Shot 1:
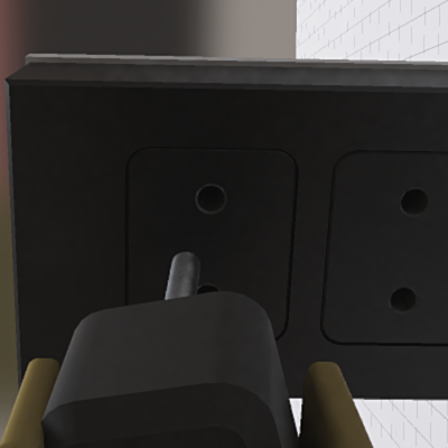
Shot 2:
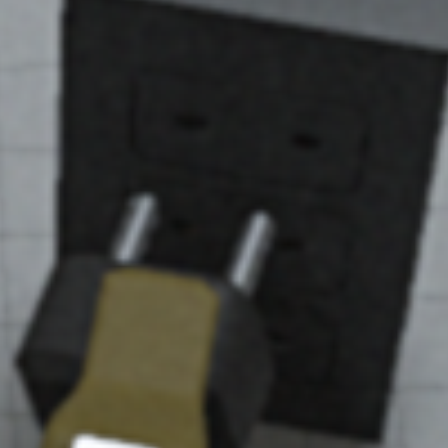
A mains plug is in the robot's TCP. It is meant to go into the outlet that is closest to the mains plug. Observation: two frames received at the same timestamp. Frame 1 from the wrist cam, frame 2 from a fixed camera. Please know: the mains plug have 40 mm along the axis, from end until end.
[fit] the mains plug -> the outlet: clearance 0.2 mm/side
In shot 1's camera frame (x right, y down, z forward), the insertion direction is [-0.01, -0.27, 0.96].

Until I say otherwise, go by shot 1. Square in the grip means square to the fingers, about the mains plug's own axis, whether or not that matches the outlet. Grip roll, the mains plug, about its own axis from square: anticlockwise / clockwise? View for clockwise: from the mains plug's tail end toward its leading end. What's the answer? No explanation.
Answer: anticlockwise
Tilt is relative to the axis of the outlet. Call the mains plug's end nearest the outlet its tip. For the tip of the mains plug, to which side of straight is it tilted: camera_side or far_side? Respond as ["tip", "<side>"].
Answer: ["tip", "camera_side"]
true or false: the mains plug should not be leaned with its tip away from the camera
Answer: false
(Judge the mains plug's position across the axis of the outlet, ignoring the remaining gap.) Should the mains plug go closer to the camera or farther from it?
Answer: Closer
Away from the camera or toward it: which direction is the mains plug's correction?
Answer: Toward the camera.
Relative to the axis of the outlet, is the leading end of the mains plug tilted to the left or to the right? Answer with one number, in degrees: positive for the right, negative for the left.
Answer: 7.2
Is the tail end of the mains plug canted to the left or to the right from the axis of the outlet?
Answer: left
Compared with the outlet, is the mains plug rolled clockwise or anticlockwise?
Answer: anticlockwise
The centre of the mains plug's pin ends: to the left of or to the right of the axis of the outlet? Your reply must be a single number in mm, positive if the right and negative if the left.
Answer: -3
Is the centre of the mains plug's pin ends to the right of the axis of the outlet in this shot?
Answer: no
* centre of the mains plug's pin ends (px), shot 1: [201, 312]
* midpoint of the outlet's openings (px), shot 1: [209, 249]
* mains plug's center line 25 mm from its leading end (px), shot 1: [188, 428]
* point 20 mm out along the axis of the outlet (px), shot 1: [216, 299]
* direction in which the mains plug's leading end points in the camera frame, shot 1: [0.10, -0.40, 0.91]
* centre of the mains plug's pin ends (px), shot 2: [203, 211]
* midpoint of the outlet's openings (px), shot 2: [247, 132]
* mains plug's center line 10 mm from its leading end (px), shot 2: [183, 264]
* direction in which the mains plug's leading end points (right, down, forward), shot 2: [0.32, -0.64, 0.70]
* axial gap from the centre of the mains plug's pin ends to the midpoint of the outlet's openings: 16 mm
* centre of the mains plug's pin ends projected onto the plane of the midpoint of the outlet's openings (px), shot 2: [220, 121]
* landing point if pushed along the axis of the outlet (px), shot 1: [197, 272]
